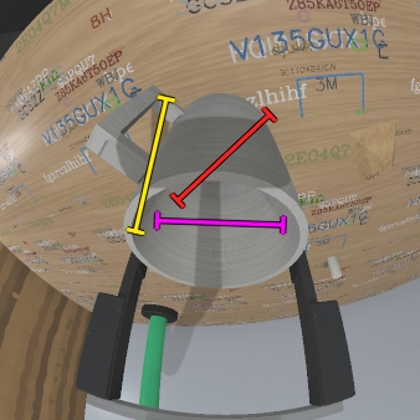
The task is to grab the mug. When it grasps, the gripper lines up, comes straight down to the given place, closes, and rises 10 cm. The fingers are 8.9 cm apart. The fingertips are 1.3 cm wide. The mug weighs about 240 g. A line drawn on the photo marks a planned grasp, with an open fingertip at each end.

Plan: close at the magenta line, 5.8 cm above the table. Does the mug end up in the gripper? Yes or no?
No
